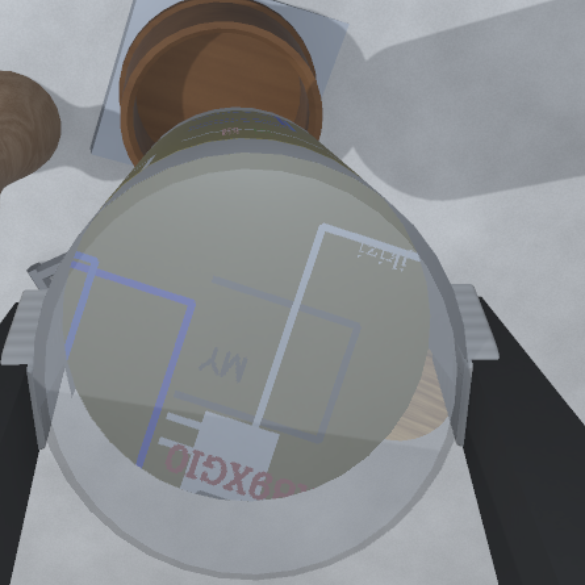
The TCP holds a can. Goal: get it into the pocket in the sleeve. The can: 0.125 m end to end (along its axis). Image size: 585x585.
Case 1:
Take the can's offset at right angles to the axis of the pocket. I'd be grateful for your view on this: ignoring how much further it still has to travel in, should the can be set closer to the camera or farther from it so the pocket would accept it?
closer
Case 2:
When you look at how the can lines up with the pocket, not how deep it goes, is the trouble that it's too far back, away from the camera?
Yes
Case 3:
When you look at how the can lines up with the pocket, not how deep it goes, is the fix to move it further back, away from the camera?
No
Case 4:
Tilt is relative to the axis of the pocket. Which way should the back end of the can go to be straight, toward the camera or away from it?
Away from the camera, by 17°.
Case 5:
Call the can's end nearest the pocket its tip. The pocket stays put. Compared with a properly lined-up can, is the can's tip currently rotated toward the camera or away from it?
The tip is rotated 17° away from the camera.
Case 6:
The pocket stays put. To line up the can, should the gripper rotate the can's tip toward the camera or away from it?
Rotate the tip 17° toward the camera.
